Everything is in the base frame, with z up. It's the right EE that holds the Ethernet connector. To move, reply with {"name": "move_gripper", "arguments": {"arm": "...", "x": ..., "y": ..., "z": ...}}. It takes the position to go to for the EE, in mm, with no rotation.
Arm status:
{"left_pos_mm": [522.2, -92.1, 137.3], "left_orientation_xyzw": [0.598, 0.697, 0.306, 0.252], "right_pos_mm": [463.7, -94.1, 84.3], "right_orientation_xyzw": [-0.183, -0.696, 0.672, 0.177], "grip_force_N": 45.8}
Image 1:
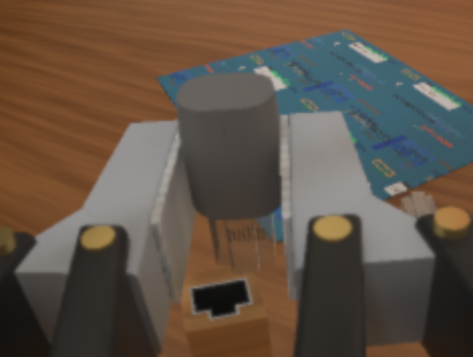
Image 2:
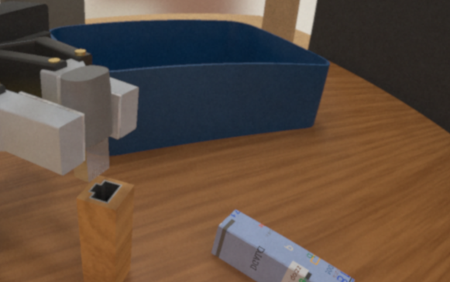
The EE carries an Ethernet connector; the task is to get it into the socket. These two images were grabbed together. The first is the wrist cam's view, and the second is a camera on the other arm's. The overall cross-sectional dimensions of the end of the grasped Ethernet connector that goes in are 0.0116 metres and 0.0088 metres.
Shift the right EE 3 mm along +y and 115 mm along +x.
{"name": "move_gripper", "arguments": {"arm": "right", "x": 578.7, "y": -91.1, "z": 84.3}}

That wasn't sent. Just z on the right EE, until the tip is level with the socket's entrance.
{"name": "move_gripper", "arguments": {"arm": "right", "x": 463.7, "y": -94.1, "z": 71.5}}
